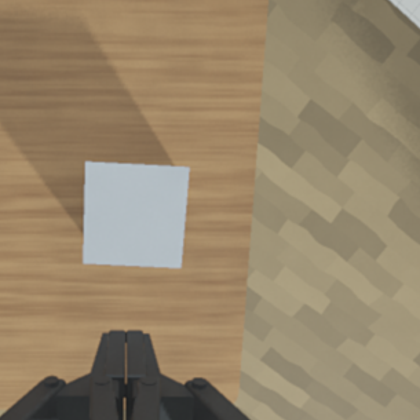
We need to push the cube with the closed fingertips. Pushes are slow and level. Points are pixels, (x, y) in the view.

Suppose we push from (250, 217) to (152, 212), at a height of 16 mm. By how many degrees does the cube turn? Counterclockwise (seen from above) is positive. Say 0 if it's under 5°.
0
